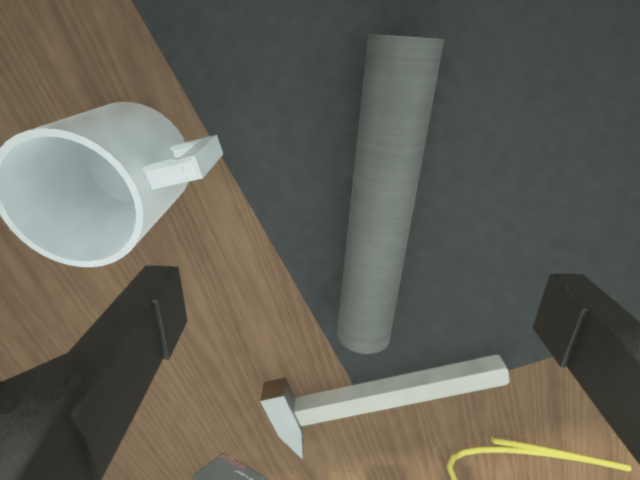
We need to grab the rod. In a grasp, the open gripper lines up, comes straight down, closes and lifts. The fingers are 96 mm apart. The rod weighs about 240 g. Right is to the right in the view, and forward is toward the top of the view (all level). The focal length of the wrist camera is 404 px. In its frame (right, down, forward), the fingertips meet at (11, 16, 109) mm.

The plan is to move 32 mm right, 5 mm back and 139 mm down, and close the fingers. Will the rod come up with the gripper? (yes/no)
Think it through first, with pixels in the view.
Open fingertips: (314, 164) and (479, 167)
Their height above the table: 34 mm
Way in: clear.
The fingers overlap it by 6 mm from their tips.
They meet a corner or a slope.
That's too steep for friction to hold.
Answer: no

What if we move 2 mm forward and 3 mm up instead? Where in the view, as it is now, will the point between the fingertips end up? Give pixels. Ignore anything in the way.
(363, 298)

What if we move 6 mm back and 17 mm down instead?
(356, 282)

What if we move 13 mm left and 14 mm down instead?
(314, 270)

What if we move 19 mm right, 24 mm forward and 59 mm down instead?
(403, 153)

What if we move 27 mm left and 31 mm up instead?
(241, 388)

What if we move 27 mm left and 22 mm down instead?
(272, 257)
